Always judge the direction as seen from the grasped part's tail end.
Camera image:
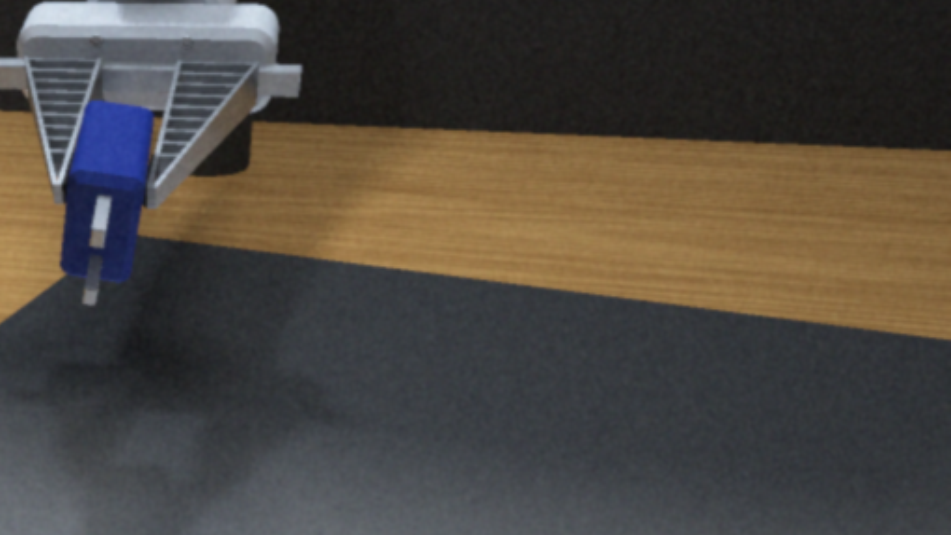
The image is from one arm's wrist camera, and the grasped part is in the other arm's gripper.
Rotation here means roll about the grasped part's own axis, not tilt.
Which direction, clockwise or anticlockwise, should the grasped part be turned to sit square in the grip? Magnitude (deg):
9° clockwise
